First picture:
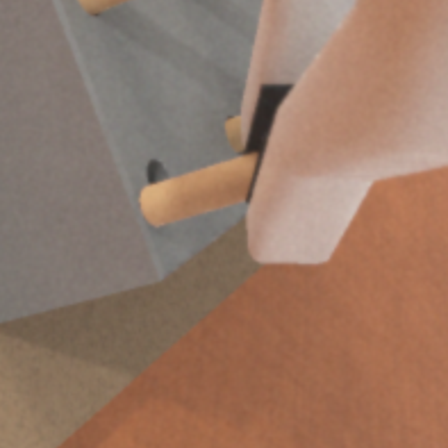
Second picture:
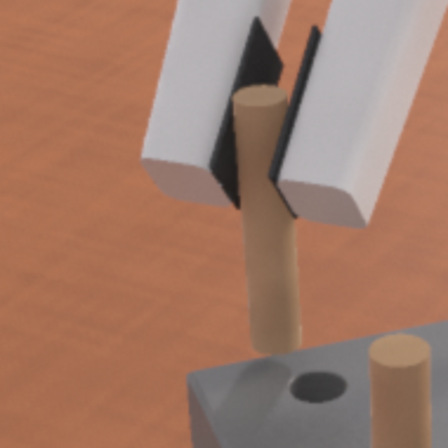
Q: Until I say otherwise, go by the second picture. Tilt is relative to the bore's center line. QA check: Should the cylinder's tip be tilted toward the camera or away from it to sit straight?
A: The tip should be tilted 4° away from the camera.
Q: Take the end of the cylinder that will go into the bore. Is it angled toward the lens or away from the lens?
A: Toward the lens
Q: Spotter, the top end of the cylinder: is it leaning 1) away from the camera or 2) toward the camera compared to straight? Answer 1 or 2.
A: 1
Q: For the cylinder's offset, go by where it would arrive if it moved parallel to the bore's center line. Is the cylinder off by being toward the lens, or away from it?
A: Away from the lens, 6.2 mm.
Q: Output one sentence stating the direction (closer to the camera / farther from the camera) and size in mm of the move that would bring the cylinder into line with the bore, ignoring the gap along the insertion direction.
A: Move it 6.2 mm closer to the camera.
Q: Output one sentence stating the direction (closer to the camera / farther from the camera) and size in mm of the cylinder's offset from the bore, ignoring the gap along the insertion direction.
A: The cylinder is 6.2 mm farther from the camera.
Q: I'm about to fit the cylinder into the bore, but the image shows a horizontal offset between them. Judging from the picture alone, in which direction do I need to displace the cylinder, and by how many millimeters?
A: Right, 4.1 mm.
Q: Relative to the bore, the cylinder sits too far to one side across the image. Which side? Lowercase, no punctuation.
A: left
